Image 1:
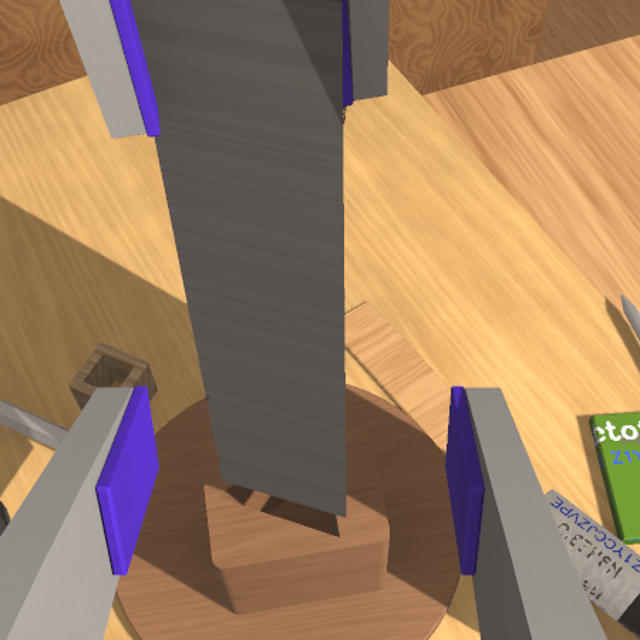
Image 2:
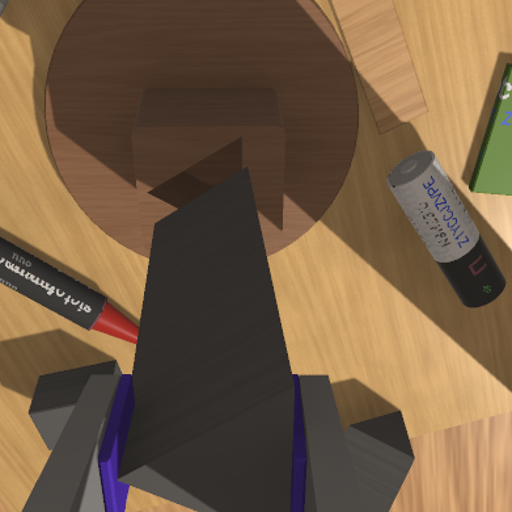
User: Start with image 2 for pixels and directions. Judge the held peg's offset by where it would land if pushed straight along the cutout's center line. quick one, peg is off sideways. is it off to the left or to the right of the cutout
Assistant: to the right
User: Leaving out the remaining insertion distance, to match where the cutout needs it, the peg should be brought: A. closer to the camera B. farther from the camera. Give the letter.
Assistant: A
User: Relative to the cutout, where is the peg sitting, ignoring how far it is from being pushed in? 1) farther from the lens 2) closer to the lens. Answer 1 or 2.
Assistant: 1
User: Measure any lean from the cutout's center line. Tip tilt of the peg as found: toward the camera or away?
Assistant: As found, the tip is tilted 8° away from the camera.
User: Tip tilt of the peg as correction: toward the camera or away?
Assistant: As correction, the tip should be tilted 8° toward the camera.
